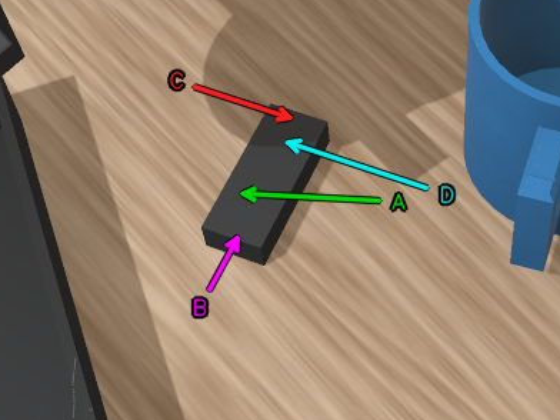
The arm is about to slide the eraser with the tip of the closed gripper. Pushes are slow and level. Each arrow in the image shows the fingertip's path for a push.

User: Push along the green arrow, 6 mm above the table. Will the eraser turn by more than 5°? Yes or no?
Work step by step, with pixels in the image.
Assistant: The push goes from [379, 200] to [243, 193].
In the image, it goes mostly left.
The center of mass is at [267, 182].
The push's line passes below the center of mass.
Pushing left, below the center of mass, turns it clockwise.
Answer: Yes
